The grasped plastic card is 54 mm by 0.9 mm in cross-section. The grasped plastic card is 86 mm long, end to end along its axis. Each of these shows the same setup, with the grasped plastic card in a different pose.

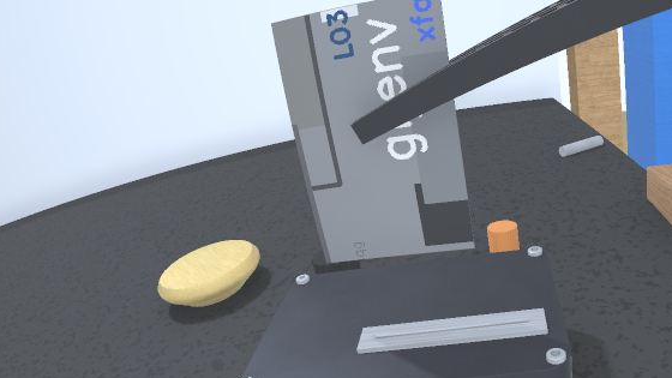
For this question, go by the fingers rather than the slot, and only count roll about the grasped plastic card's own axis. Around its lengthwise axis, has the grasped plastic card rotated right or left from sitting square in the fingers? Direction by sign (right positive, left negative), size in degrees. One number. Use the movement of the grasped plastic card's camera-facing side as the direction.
-3

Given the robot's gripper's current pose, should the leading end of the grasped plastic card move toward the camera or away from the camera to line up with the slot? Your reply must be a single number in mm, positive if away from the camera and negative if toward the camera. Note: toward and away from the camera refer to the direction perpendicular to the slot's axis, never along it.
-13

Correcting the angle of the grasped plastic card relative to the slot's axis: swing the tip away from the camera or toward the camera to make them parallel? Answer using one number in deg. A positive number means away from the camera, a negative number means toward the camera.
0

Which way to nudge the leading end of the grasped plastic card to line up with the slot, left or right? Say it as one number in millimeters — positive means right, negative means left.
+13

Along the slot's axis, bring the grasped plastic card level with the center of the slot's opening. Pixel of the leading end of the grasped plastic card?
(412, 317)

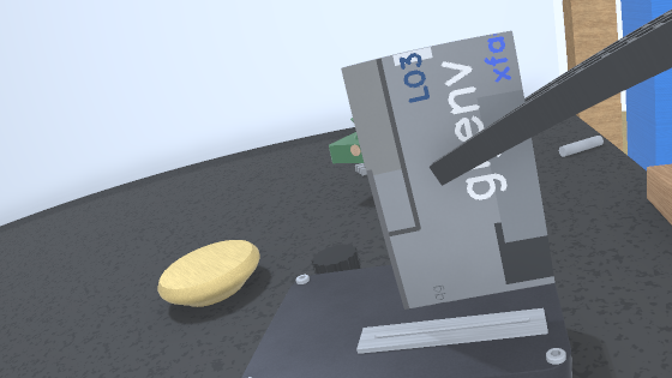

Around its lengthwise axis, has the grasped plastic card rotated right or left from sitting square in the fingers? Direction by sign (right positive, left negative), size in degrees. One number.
+8

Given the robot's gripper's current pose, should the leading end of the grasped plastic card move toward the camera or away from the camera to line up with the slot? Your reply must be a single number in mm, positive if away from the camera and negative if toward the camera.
-4

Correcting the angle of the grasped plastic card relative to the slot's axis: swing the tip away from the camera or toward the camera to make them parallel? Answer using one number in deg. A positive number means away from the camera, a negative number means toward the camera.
+5

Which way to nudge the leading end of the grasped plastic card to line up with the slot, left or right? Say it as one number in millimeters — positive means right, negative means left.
-12

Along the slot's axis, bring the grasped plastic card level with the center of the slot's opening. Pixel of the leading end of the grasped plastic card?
(482, 317)

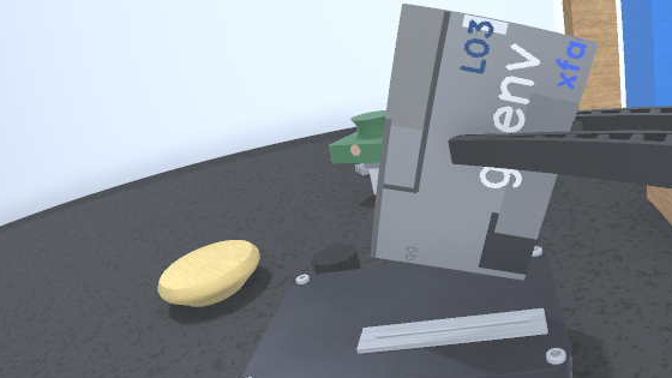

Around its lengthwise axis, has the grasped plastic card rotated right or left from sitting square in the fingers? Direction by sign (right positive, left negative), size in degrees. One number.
+26

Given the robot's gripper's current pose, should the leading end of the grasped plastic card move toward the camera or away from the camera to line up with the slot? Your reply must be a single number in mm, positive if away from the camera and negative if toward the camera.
-7

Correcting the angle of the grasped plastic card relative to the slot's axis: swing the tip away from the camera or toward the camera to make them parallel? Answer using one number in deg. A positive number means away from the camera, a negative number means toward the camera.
-13

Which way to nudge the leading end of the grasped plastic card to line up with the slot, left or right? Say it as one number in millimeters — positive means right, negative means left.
-3

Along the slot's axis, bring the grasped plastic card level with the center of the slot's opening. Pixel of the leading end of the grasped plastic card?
(456, 317)

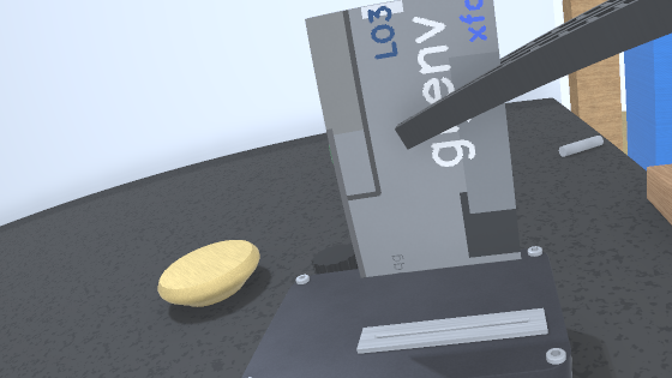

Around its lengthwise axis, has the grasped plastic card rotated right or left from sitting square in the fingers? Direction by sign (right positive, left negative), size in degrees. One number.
0

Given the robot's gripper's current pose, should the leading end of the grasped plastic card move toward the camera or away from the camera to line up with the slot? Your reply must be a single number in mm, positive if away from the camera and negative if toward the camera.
0

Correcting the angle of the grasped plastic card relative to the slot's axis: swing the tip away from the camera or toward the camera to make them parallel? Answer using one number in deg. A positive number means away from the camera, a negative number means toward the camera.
0

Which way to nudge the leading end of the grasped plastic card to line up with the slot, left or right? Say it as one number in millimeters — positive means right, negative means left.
0

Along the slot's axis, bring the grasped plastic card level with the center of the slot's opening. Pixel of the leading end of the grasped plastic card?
(450, 328)

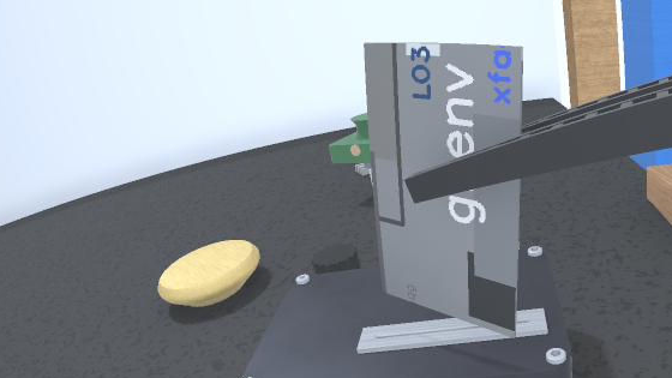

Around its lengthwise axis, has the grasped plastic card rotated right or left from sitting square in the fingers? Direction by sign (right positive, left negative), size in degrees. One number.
-15

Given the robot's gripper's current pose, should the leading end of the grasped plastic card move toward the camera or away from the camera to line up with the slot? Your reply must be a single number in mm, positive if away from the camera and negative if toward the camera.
+7

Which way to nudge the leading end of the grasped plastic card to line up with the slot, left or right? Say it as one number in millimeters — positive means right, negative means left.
+1

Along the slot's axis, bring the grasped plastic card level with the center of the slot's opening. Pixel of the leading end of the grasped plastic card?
(449, 340)

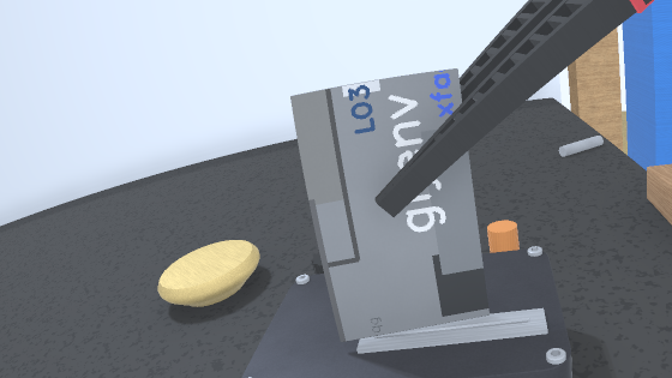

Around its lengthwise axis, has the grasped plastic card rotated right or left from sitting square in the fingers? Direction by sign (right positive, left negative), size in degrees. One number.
-12

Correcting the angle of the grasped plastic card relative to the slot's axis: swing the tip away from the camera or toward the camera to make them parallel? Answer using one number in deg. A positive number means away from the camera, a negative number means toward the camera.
+9

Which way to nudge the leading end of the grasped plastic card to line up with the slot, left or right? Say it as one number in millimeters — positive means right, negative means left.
+12

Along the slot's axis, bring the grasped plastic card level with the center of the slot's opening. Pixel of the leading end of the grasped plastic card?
(415, 332)
